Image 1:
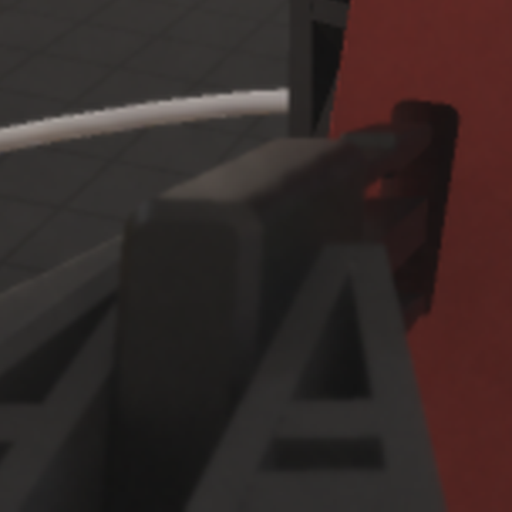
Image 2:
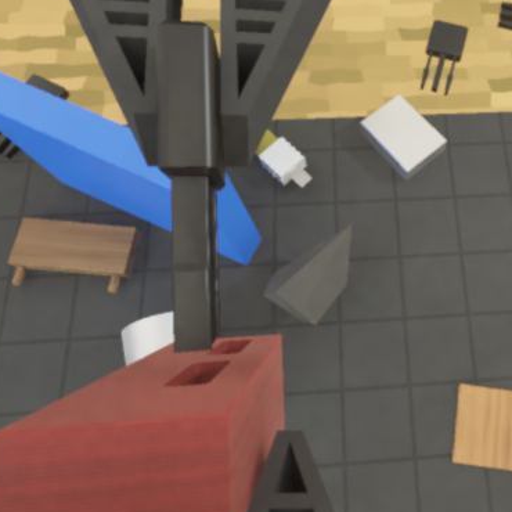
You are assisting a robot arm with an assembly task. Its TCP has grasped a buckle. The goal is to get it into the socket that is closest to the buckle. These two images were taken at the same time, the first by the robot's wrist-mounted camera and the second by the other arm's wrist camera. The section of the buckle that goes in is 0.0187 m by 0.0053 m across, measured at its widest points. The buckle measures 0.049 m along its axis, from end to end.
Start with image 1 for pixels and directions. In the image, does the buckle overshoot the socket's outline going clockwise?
No.
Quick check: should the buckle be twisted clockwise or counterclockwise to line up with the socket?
clockwise
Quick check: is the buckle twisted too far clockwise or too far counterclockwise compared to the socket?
counterclockwise
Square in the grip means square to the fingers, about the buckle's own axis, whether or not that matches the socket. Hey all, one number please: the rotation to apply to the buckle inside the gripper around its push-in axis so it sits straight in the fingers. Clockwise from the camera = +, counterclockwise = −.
-2°
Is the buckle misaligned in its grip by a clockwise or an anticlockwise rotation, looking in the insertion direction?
Clockwise
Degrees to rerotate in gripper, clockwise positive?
-2°
